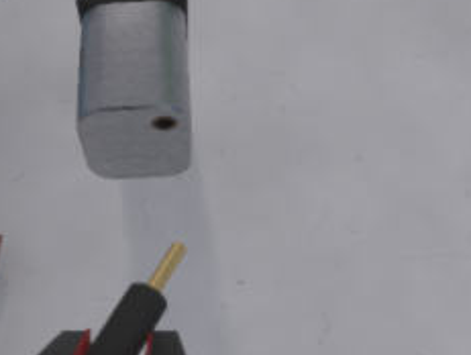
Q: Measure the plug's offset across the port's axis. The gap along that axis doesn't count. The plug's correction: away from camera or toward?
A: Toward the camera.

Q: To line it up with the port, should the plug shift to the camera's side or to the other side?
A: the camera's side

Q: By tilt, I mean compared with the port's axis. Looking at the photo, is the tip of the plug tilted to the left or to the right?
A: To the right.

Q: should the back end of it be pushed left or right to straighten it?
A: right

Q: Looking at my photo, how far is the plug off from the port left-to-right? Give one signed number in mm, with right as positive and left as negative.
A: +3 mm

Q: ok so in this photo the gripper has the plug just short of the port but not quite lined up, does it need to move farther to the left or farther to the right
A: farther to the left

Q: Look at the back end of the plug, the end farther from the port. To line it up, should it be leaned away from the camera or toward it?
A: Away
